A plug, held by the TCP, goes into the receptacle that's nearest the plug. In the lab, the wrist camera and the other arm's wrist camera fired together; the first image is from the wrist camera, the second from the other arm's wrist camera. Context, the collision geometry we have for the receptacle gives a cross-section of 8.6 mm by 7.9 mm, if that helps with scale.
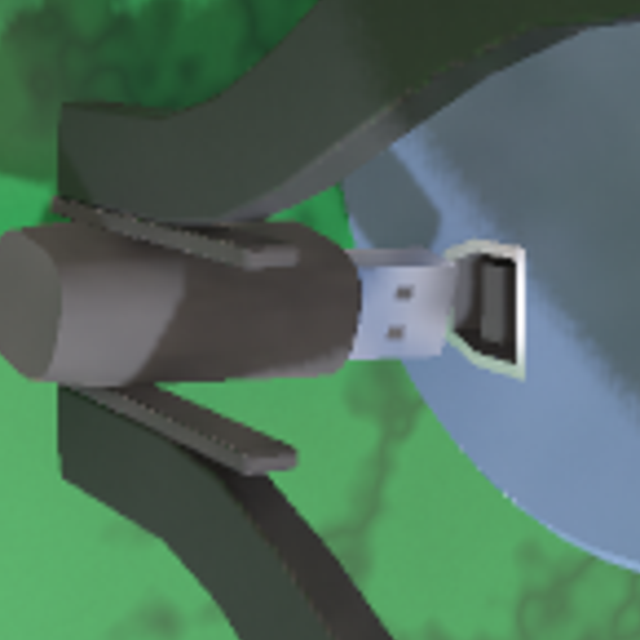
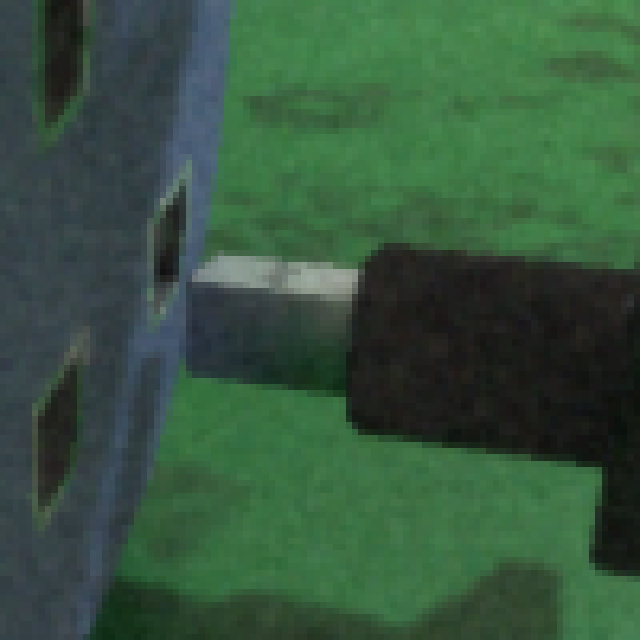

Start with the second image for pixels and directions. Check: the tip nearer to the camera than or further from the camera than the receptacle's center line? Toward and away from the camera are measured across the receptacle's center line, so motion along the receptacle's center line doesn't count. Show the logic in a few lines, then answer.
The second image: tip at (199, 315), receptacle at (168, 250)
The first image: tip at (422, 294), receptacle at (483, 303)
Let g be the gap along the axis, d the offset away from the second image's camera, and s the offset downward in the second image
s ≈ 4.2 mm
In the second image it looks 2.9 mm out along the axis: 0.98 g + 0.21 d = 2.9
In the first image it looks -1.2 mm across the axis (down is positive): 0.74 d - 0.67 s = -1.2
Solving: g = 2.5 mm, d = 2.2 mm
Final answer: further

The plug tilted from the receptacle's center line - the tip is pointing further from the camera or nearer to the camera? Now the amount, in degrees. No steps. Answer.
further, 5 deg

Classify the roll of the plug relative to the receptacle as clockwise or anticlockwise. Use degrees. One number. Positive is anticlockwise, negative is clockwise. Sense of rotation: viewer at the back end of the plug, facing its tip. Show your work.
Across its tip, its midline runs from (196, 364) to (201, 265)
Matched to the receptacle, that would run from (200, 360) to (197, 269)
So it's rolled about 13° clockwise
Final answer: -13

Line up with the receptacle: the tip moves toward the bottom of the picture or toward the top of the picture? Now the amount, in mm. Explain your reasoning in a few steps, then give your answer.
Tip at (199, 315), receptacle at (168, 250)
Gap along the axis ≈ 2.5 mm
Pushed straight in, it lands at (165, 310)
Its miss has a component of 58.9 px toward the bottom of the picture
Scale that way ≈ 14.09 px/mm
Offset = 58.9 / 14.09 = 4.2 mm
Final answer: up, 4.2 mm

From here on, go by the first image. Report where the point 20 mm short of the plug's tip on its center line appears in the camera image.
(233, 298)

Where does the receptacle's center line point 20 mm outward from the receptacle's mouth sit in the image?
(281, 320)

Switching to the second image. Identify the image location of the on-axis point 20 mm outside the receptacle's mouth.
(453, 295)

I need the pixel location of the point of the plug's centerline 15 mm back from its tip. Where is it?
(407, 342)

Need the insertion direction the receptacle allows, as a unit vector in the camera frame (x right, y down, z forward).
[-0.95, -0.16, 0.27]

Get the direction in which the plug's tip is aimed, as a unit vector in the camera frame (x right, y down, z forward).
[-0.92, -0.13, 0.36]

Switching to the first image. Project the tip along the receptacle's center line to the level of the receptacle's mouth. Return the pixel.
(445, 292)

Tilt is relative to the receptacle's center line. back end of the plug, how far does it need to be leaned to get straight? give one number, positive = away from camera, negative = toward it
+5°

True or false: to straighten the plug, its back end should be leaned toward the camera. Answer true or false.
false

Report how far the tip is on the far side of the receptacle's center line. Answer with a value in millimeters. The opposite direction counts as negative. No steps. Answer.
4.6

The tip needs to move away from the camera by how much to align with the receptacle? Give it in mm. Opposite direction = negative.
-4.6
